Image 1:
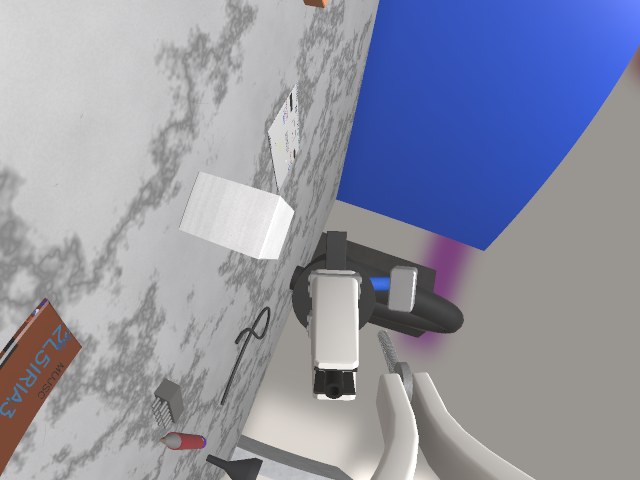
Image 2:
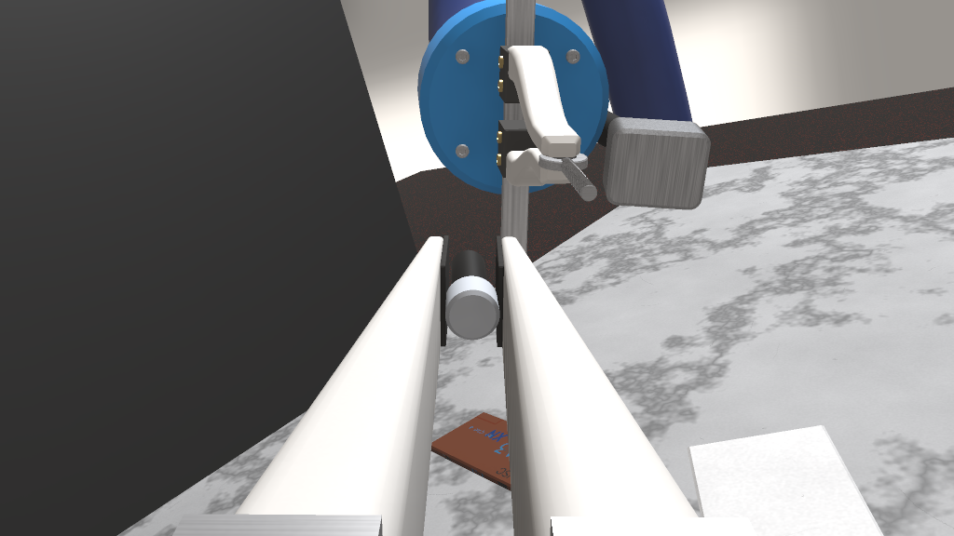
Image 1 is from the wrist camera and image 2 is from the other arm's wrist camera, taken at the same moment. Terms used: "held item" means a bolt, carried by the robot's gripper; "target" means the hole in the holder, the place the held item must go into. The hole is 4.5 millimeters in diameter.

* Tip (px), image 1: (382, 334)
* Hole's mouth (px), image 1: (333, 391)
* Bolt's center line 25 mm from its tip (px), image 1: (397, 373)
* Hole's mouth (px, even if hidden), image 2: (468, 265)
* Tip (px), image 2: (589, 193)
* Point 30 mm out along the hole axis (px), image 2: (464, 226)
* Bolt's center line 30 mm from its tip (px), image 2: (563, 161)
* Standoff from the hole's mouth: 0.54 cm
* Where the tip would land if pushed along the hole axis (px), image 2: (593, 199)
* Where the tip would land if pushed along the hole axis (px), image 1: (380, 328)
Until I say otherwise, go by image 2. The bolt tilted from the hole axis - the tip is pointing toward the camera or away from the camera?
Away
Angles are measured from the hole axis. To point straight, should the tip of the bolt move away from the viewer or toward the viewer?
toward
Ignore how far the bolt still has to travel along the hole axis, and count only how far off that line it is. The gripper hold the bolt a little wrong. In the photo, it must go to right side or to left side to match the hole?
Left side
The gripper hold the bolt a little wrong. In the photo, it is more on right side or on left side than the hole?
Right side
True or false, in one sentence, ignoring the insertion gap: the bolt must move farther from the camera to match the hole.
True, it must move farther from the camera.
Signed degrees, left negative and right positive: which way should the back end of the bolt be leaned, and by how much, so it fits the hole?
+2°
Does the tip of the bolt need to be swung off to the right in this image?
No.
